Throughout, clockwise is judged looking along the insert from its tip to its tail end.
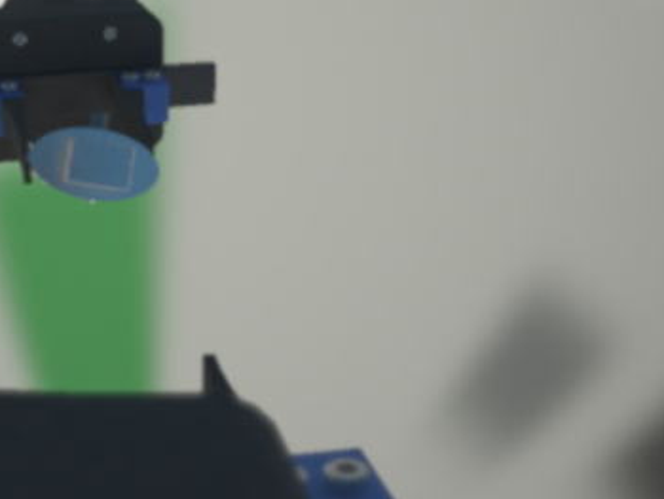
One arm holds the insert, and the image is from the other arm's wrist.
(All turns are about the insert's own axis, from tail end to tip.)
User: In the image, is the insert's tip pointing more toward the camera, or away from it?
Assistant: Toward
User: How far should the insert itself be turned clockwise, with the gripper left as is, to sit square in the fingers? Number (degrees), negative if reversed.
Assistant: -14
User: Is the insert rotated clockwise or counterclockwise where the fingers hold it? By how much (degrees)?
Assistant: 14° clockwise
